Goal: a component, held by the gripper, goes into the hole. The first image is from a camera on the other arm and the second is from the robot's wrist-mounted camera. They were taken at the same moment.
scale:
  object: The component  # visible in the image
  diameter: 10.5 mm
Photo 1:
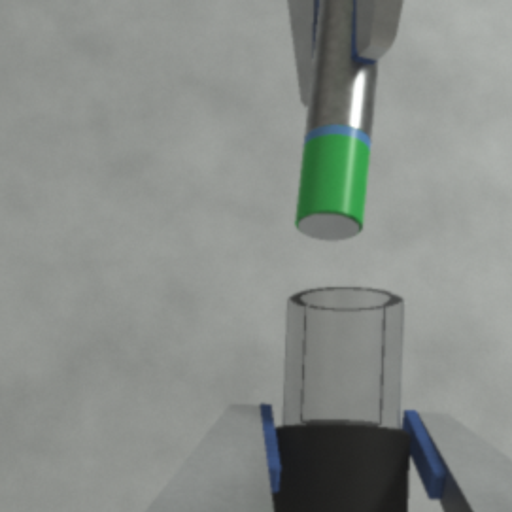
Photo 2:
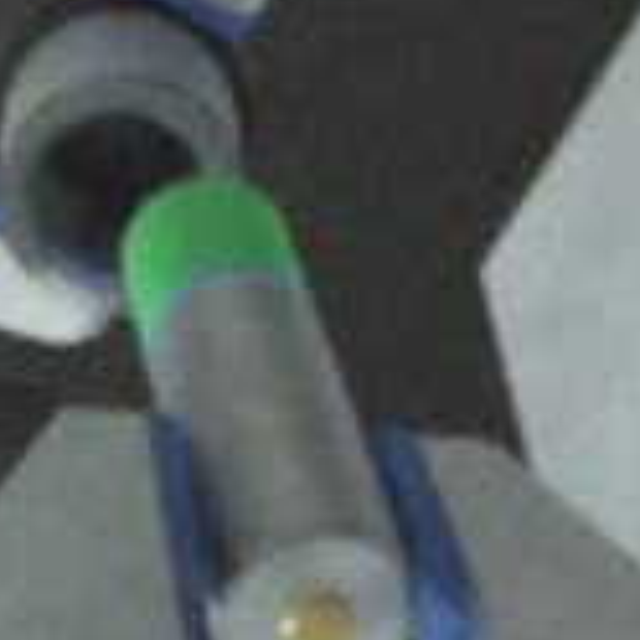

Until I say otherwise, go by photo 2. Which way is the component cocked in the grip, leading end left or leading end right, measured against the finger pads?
Left
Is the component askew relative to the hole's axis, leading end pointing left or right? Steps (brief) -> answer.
Leading end at (203, 249)
30 mm back along its center line: (274, 480)
If it were straight, that would be at (223, 415)
The difference has a component of 47.0 px right
At about 18.48 px/mm, that's 47.0 / 18.48 = 2.5 mm
Its tail end leans asin(2.5 / 30) = 5° that way, so its leading end points left
Final answer: Left
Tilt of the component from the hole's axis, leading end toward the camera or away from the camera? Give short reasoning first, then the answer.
Leading end at (203, 249)
30 mm back along its center line: (274, 480)
If it were straight, that would be at (223, 415)
The difference has a component of 71.1 px away from the camera
At about 16.97 px/mm, that's 71.1 / 16.97 = 4.2 mm
Its tail end leans asin(4.2 / 30) = 8° that way, so its leading end points toward the camera
Final answer: Toward
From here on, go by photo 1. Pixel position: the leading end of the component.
(328, 227)
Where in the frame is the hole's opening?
(345, 299)
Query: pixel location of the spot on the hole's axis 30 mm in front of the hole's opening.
(352, 102)
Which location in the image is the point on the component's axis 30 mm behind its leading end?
(346, 54)
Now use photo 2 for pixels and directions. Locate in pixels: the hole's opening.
(120, 198)
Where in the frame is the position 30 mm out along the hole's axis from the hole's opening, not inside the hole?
(123, 343)
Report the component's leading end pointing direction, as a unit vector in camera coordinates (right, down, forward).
[-0.02, -0.53, 0.85]
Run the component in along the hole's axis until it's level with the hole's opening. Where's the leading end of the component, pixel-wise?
(197, 196)
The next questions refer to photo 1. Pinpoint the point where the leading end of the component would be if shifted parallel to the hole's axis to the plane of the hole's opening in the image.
(325, 305)
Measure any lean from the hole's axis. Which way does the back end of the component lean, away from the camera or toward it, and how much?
Away from the camera, 9 degrees.
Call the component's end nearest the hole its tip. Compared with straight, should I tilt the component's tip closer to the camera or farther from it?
Farther from the camera.
